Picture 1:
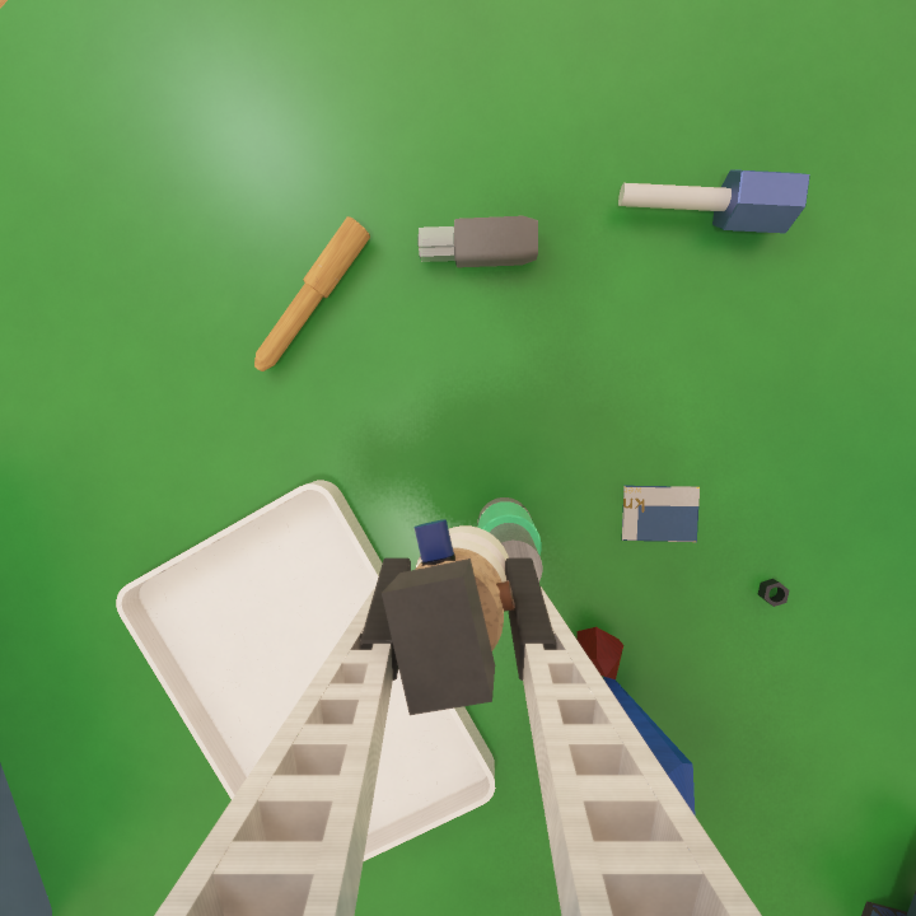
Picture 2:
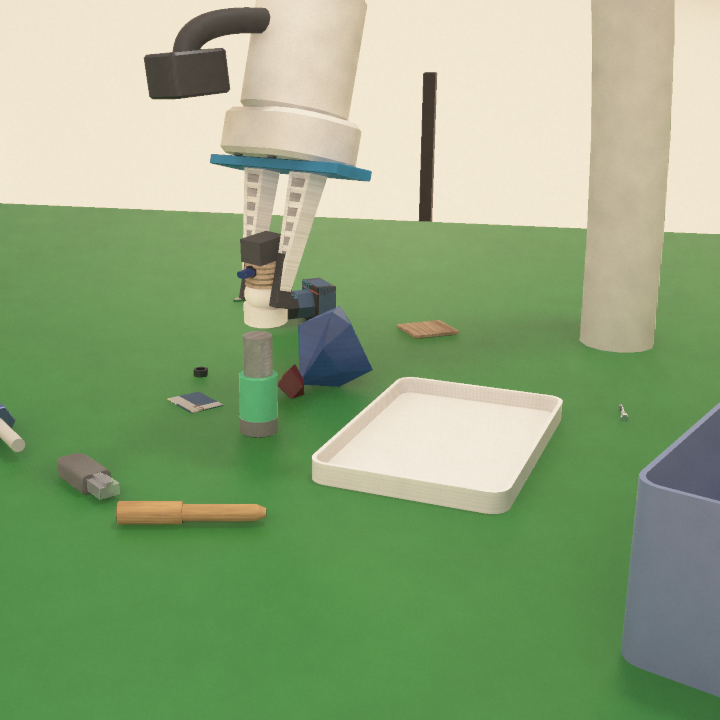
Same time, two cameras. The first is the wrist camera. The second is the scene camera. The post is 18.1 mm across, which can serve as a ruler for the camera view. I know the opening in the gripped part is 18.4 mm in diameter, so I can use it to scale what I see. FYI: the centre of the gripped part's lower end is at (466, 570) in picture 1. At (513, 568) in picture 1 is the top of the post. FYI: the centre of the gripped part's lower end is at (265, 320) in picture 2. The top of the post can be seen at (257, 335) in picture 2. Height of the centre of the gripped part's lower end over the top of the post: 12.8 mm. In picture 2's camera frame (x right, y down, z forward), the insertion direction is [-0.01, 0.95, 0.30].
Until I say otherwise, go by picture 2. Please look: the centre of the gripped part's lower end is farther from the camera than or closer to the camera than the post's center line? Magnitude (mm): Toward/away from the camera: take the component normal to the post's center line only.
Closer, 13.9 mm

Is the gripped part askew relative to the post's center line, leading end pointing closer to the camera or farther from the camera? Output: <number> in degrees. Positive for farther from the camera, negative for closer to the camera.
5

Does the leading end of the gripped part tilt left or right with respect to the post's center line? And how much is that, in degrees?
Right, 1°

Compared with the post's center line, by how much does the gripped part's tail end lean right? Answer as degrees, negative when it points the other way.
-1
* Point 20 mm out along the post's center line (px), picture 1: (518, 592)
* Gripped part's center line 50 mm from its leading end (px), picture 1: (437, 642)
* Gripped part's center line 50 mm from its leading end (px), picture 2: (263, 239)
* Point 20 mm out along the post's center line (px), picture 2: (256, 303)
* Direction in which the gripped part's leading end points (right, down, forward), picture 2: [0.00, 0.92, 0.39]
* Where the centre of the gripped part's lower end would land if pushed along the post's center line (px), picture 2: (266, 341)
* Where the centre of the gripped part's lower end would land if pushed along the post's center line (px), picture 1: (467, 556)
